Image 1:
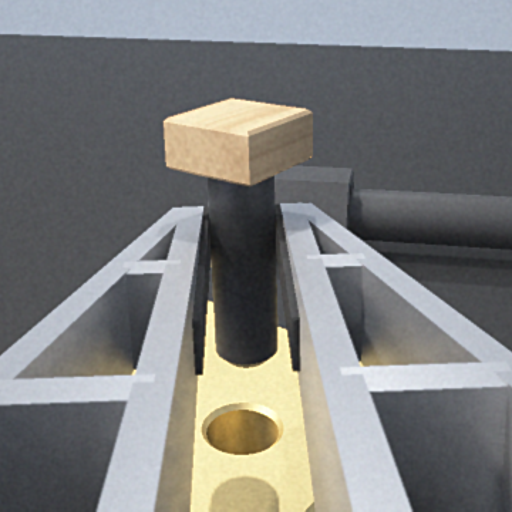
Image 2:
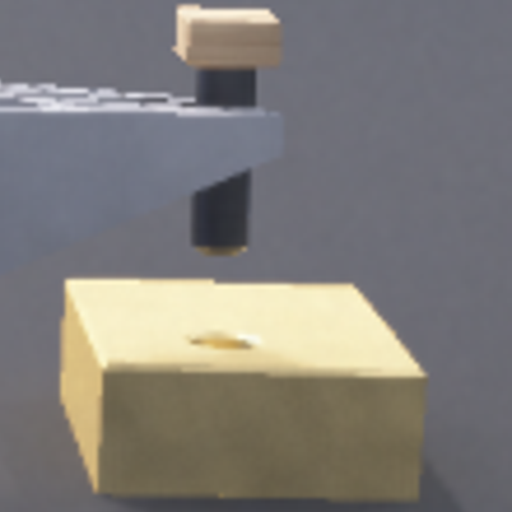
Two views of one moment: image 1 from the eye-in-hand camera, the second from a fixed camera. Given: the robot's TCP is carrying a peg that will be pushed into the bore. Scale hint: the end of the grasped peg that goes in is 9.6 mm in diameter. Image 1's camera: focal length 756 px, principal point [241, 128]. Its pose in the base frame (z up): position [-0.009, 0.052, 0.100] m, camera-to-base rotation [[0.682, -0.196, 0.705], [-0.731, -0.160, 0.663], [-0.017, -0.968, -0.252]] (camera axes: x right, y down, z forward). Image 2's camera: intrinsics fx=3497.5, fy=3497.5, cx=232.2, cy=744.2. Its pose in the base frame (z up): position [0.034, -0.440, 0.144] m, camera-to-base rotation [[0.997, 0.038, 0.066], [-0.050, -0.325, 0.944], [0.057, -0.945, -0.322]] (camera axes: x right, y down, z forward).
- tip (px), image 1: [247, 356]
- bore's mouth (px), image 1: [242, 427]
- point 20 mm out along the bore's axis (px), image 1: [240, 316]
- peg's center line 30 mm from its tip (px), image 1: [240, 169]
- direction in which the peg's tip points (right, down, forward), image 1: [0.03, 0.97, 0.25]
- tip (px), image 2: [218, 252]
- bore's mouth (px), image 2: [223, 340]
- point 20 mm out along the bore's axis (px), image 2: [230, 219]
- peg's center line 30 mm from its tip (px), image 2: [227, 66]
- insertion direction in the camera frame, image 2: [-0.06, 0.95, 0.32]
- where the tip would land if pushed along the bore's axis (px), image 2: [213, 343]
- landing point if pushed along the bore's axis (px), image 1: [248, 440]

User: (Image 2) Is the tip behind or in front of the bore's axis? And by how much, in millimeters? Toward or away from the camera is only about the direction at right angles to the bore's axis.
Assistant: in front, 3.1 mm

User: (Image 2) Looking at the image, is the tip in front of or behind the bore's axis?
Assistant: in front

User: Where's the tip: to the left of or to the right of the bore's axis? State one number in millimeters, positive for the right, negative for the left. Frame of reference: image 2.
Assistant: -1.6

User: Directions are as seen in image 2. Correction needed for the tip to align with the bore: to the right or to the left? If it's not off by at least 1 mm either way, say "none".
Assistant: right

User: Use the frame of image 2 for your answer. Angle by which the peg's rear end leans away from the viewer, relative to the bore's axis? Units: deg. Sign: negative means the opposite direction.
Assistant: 1

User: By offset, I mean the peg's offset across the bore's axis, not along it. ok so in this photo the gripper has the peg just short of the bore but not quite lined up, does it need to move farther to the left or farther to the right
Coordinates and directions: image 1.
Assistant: farther to the left

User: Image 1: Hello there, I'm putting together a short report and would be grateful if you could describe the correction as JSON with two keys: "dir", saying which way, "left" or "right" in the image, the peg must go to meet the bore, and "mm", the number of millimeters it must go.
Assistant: {"dir": "left", "mm": 0.9}
